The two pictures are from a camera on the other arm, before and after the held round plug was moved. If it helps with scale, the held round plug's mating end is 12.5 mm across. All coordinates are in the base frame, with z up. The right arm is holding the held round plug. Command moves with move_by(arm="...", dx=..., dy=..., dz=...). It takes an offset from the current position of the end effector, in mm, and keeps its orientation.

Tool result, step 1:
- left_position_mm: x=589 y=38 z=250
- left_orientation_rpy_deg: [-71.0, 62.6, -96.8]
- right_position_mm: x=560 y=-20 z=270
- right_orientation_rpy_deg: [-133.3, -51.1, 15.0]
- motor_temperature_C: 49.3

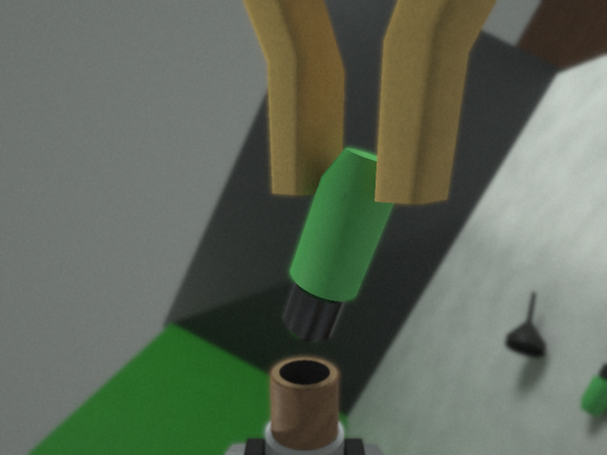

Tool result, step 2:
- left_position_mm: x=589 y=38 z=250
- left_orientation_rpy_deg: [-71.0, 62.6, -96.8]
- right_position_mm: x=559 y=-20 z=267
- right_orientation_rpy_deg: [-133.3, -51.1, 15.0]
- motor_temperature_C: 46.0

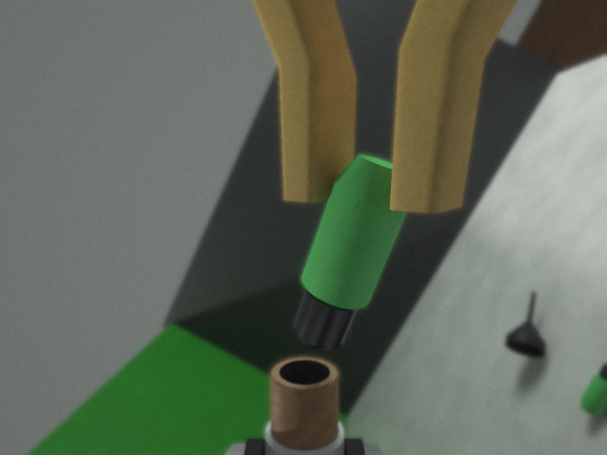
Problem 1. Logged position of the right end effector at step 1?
x=560 y=-20 z=270
